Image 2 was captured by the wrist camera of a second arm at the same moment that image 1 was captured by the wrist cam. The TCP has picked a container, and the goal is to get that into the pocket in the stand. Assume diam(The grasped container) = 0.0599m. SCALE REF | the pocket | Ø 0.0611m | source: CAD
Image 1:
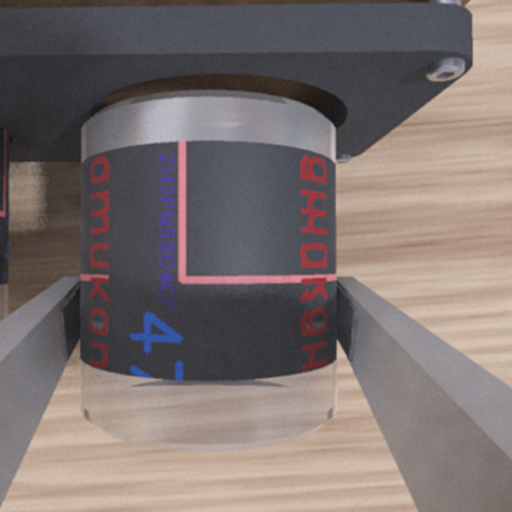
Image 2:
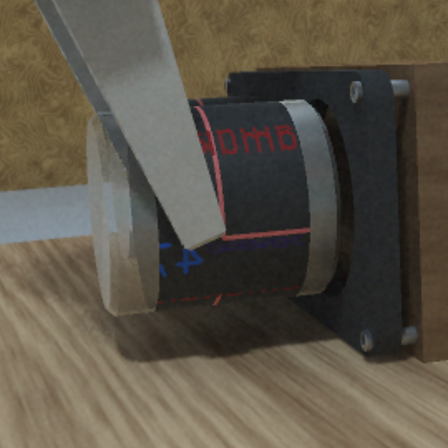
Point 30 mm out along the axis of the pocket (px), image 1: (218, 246)
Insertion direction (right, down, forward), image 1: [0.00, -1.00, 0.02]

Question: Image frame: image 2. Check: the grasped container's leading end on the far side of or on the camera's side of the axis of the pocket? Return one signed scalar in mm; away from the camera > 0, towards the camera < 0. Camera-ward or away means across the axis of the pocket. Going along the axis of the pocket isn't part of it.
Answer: 2.3

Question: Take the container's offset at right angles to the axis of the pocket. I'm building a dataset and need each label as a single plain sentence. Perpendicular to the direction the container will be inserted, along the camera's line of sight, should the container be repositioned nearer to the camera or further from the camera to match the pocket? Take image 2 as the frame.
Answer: It should be repositioned nearer to the camera.
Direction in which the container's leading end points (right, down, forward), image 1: [0.00, -1.00, 0.02]
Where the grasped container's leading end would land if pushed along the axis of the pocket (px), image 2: (319, 196)
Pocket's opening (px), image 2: (321, 198)
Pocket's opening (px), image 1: (218, 124)
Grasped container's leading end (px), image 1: (208, 132)
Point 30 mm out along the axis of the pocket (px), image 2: (226, 206)
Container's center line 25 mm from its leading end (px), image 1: (208, 235)
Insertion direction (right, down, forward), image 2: [0.96, -0.09, 0.25]
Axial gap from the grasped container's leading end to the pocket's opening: 2.1 mm

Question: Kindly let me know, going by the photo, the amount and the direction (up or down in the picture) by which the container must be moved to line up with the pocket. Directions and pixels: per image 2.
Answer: Down, 0.8 mm

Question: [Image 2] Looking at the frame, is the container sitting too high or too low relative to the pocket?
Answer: Too high

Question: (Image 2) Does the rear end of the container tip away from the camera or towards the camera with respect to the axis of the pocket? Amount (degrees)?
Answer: 0°
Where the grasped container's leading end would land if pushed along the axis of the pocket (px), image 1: (208, 123)
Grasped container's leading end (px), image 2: (312, 196)
